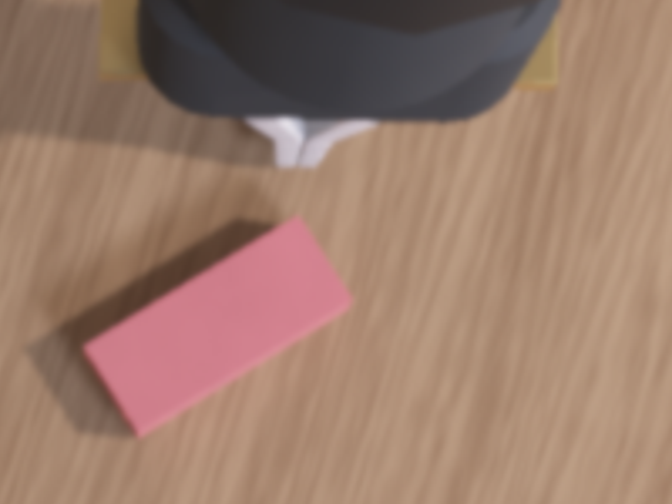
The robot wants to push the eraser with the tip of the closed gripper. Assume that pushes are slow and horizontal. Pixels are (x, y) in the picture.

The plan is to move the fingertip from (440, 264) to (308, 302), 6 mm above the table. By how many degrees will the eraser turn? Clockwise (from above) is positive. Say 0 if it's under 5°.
0
